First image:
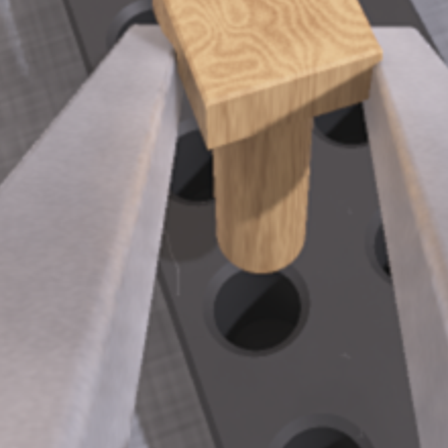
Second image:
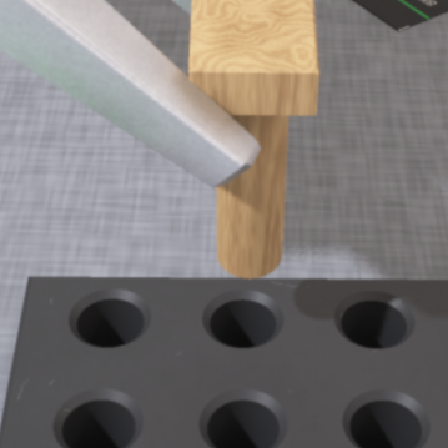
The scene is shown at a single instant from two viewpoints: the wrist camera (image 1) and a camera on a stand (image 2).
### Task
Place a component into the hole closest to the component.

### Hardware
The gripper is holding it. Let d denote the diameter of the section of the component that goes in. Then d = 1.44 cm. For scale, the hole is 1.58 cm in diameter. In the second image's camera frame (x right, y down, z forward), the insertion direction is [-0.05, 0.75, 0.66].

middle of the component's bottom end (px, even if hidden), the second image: (249, 259)
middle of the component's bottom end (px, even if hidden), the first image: (261, 237)
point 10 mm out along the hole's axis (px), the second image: (243, 288)
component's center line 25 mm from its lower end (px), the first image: (261, 161)
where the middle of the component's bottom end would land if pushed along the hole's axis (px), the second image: (247, 329)
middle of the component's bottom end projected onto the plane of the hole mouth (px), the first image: (272, 292)
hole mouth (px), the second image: (243, 318)
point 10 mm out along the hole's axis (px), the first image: (250, 281)
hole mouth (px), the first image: (256, 304)

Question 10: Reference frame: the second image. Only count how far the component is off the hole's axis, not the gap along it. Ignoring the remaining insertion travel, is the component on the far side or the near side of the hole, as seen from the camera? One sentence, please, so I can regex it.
It is on the near side.

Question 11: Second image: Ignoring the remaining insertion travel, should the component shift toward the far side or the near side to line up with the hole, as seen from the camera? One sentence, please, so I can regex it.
It should shift toward the far side.

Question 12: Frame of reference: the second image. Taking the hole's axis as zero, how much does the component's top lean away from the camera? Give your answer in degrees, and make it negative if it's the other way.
-6

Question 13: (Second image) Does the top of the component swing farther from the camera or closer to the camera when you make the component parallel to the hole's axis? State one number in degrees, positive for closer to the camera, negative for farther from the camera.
-6

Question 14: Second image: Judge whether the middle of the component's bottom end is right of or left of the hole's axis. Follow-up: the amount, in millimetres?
1.1 mm right

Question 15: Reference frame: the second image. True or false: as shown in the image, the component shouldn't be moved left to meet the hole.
False
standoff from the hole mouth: 22.6 mm
